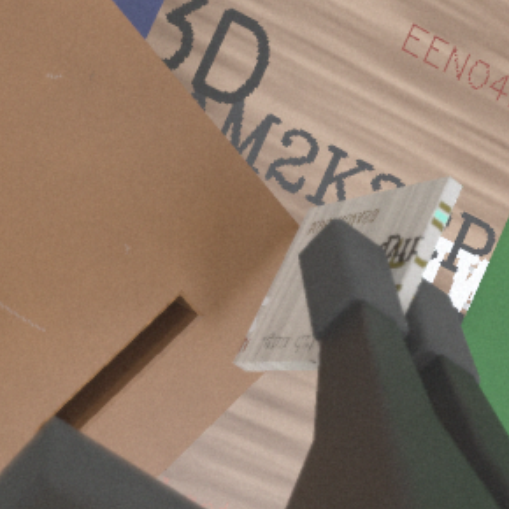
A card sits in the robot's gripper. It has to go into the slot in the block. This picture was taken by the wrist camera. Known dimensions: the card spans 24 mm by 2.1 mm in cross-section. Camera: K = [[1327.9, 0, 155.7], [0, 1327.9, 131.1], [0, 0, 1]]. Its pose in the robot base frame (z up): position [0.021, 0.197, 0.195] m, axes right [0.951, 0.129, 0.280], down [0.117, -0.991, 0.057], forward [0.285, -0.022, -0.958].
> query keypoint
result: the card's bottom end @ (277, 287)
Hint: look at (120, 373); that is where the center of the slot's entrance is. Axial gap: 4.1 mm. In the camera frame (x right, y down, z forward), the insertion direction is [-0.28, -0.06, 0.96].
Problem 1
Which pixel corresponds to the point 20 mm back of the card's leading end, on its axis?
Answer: (358, 277)
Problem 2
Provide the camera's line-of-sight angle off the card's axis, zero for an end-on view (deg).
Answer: 30°
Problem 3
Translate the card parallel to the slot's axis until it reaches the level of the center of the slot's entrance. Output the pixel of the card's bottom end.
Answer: (266, 282)
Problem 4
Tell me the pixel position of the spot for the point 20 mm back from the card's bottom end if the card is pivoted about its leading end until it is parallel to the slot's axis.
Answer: (339, 316)
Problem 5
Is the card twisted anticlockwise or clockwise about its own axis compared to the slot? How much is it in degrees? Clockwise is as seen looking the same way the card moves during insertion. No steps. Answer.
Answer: Anticlockwise, 14°
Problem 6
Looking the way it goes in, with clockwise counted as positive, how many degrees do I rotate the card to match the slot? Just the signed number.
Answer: +14
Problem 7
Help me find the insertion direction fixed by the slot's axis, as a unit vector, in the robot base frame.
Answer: [0.00, 0.00, -1.00]
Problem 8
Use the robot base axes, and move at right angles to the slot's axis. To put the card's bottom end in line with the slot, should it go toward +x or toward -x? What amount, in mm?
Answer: -x, 18.9 mm
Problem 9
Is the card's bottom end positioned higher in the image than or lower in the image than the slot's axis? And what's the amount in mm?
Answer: Higher, 11.1 mm
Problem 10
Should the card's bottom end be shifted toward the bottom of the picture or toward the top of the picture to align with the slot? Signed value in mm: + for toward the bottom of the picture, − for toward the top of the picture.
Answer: 11.1
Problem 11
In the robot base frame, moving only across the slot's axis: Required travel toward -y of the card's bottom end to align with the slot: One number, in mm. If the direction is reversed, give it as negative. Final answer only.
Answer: 13.7
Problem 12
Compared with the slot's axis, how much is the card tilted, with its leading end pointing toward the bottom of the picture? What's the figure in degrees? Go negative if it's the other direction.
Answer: 13
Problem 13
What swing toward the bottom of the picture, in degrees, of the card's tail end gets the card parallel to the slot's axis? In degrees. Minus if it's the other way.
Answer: 13
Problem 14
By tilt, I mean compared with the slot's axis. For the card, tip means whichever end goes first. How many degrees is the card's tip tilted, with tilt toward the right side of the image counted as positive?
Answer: -8°
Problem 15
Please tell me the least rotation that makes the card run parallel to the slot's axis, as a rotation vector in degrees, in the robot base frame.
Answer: [14, -7, 0]
